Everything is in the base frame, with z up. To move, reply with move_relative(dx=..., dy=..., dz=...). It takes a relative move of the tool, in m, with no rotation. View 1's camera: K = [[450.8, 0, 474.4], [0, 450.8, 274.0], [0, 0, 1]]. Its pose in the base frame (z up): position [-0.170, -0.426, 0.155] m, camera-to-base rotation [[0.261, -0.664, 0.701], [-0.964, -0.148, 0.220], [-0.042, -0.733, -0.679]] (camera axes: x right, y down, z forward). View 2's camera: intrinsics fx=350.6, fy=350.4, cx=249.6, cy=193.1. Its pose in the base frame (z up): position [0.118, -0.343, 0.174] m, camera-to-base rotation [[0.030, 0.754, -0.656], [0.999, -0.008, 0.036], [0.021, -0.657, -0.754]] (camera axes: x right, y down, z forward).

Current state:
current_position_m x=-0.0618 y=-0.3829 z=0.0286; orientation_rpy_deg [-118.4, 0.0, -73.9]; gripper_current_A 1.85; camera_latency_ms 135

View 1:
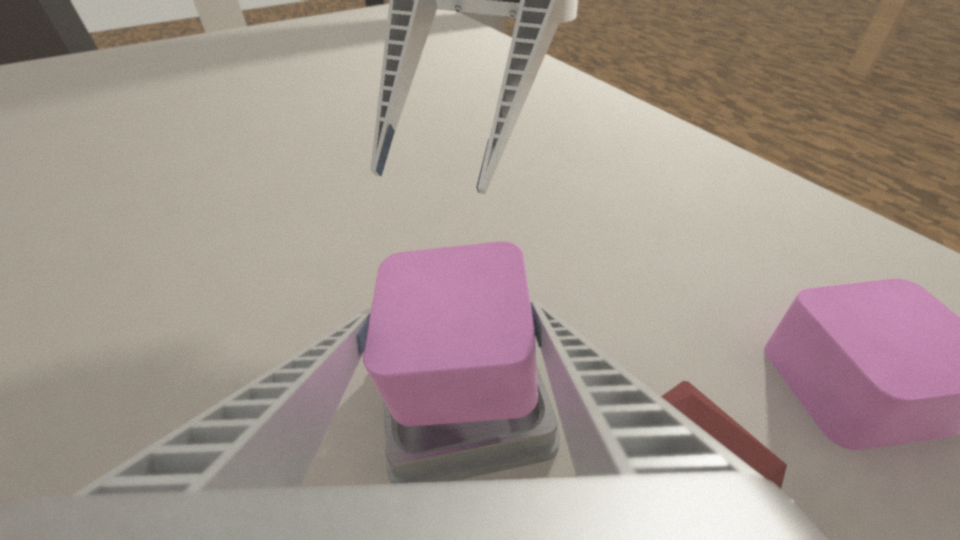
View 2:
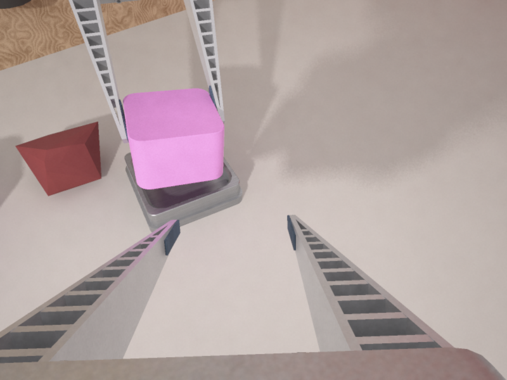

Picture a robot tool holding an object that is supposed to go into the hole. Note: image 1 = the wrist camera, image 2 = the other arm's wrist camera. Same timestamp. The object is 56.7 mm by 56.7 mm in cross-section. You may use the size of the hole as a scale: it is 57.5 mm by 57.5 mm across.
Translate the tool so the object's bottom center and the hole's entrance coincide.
move_relative(dx=-0.0015, dy=0.0014, dz=-0.0113)
